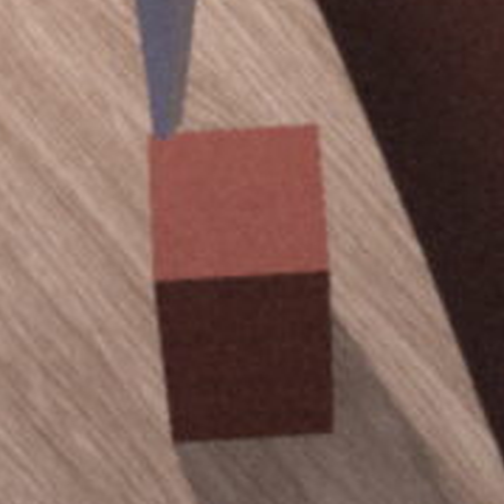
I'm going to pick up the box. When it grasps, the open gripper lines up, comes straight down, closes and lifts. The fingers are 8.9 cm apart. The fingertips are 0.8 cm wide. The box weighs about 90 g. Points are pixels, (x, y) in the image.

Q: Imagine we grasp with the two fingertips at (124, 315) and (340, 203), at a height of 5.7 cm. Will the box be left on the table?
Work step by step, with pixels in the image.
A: Way in: clear.
The fingers overlap it by 4.1 cm from their tips.
Width at the pads: 7.0 cm
Once gripped, the pads press on it about 25° from head-on.
Weight: about 90 g
Center of mass: (243, 287), 0.9 cm horizontally from the middle of where it's gripped
The pads can hold that.
Answer: No
